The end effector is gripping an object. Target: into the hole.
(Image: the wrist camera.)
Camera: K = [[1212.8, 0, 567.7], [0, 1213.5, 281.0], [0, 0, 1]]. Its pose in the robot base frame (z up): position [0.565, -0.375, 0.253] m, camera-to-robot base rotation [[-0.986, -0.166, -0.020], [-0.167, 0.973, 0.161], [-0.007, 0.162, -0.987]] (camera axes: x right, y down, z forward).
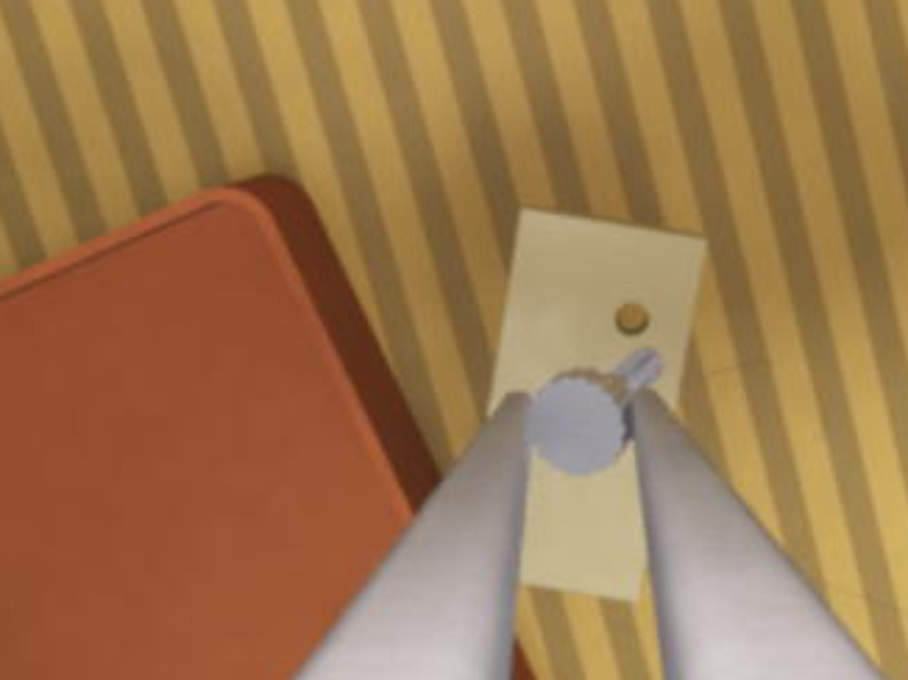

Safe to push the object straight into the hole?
Not yet. Tilt the object's back end 19 degrees right, pivoting on its tip. Shift the object 0.9 mm left. Then guide it straight in.
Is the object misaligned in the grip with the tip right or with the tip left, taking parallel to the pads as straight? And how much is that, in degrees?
right, 19 degrees
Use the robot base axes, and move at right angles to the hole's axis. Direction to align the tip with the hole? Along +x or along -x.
+x
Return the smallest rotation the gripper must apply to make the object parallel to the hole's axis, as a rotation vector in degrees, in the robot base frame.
[5, -19, 0]
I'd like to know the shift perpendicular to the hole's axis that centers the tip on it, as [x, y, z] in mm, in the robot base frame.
[0.9, -0.1, 0.0]
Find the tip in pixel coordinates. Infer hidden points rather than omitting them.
[647, 363]
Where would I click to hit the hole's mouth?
[631, 319]
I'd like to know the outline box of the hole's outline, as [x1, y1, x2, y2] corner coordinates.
[614, 302, 649, 336]
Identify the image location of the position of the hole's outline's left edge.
[614, 319]
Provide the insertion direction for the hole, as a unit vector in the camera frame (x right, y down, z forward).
[0.01, -0.16, 0.99]
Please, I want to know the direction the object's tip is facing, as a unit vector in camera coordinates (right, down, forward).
[0.34, -0.18, 0.92]
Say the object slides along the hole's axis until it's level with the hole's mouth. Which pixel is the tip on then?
[636, 320]
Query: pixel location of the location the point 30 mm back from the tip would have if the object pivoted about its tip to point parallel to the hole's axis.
[659, 412]
